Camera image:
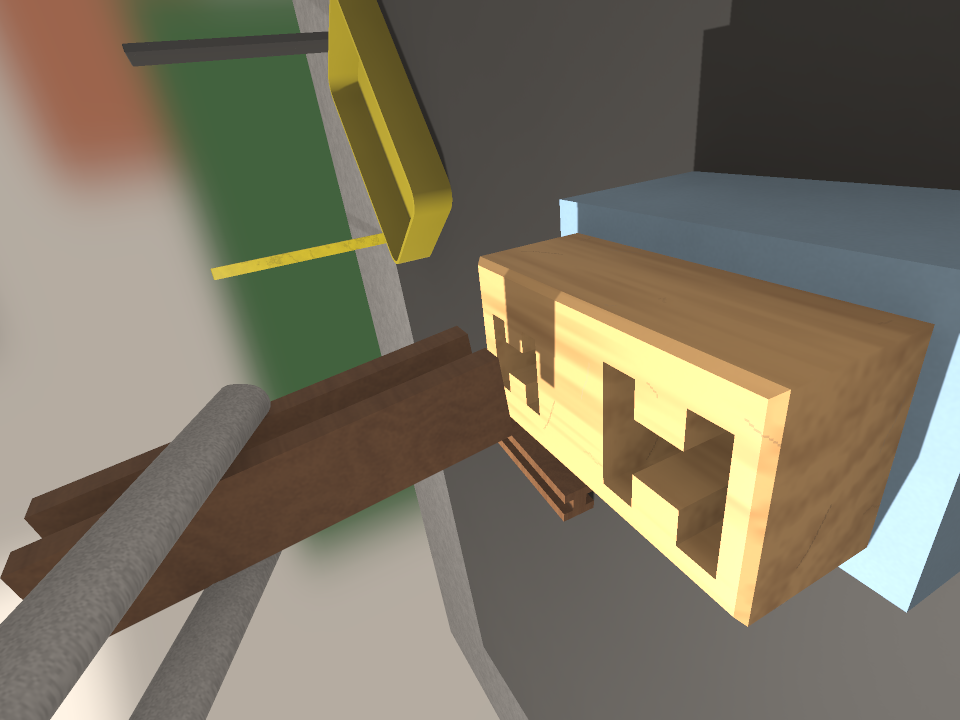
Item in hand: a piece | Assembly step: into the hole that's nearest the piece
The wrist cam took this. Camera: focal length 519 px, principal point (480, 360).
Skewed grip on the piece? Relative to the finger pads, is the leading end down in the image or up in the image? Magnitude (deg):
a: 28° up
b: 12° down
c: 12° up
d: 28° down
c

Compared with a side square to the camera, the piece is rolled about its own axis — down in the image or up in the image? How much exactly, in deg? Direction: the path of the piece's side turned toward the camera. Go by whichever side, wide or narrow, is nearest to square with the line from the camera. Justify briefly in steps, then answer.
Across its leading end, its midline runs from (476, 340) to (492, 413)
Square to the camera, that would run from (466, 338) to (502, 419)
So it's rolled about 34° down in the image
Final answer: down, 34°

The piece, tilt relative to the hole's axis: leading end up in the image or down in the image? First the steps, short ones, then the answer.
Leading end at (484, 378)
50 mm back along its center line: (255, 481)
If it were straight, that would be at (245, 459)
The difference has a component of 25.1 px down in the image
At about 5.34 px/mm, that's 25.1 / 5.34 = 4.7 mm
Its tail end leans asin(4.7 / 50) = 5° that way, so its leading end points up in the image
Final answer: up

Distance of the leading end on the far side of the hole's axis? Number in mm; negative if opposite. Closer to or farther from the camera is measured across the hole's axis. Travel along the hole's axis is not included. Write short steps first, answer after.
Leading end at (484, 378), hole at (515, 363)
Gap along the axis ≈ 11.6 mm
Pushed straight in, it lands at (529, 363)
Its miss has a component of 13.5 px towards the camera
Scale that way ≈ 1.83 px/mm
Offset = 13.5 / 1.83 = 7.4 mm
Final answer: -7.4

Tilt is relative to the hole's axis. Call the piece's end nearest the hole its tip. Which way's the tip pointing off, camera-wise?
Toward the camera.

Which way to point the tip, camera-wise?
Away from the camera.
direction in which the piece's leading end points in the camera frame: [0.87, -0.38, 0.31]
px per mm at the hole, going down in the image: 4.1
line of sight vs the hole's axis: 65°
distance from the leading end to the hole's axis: 7.5 mm
